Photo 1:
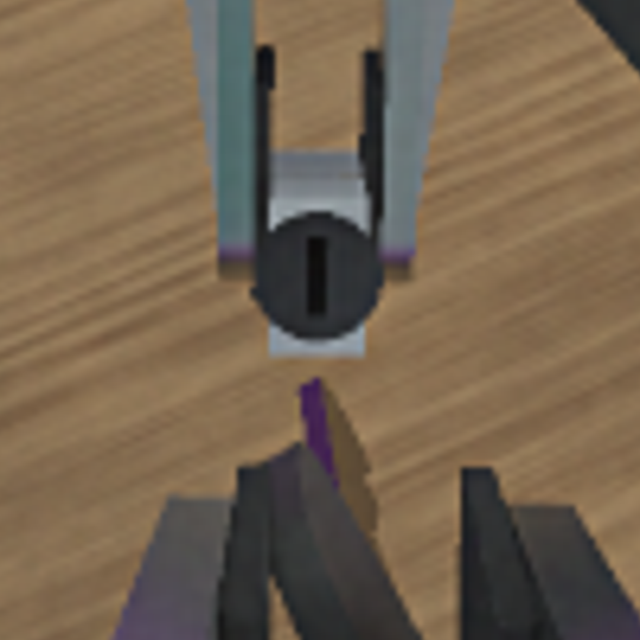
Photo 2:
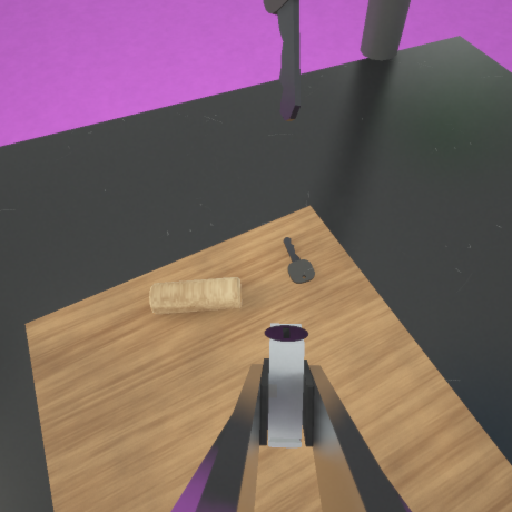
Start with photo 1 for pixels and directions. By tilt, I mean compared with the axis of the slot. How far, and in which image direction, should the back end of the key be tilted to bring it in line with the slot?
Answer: 2° to the left

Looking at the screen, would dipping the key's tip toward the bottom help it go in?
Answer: Yes

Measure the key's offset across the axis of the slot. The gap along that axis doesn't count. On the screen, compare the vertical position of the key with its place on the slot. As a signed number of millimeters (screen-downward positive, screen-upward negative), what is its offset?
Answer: -3.1 mm

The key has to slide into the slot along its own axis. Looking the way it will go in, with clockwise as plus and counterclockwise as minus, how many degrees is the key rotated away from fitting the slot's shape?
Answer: -30°
